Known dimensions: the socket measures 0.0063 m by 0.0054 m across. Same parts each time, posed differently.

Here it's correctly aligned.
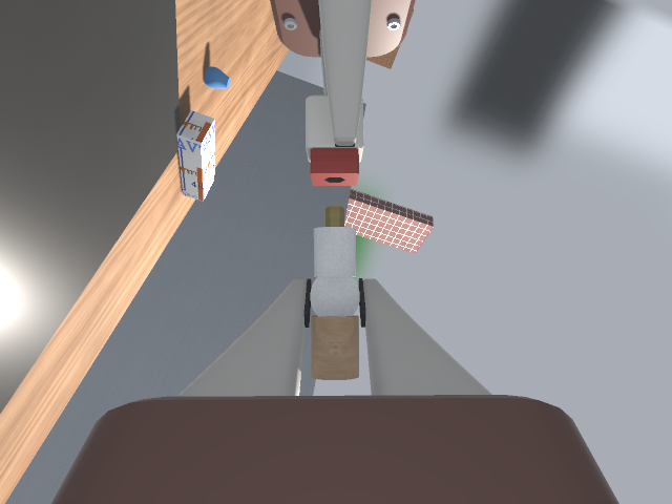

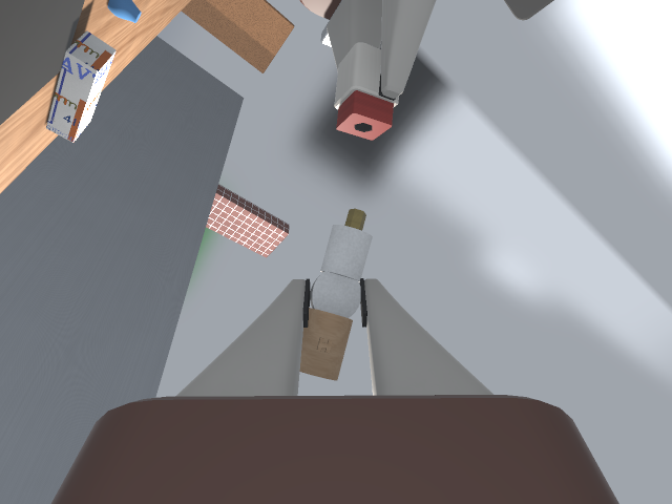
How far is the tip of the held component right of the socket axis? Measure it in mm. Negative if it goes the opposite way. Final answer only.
0.8
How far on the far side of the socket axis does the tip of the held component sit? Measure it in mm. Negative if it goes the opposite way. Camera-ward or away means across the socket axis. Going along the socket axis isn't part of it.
-1.9
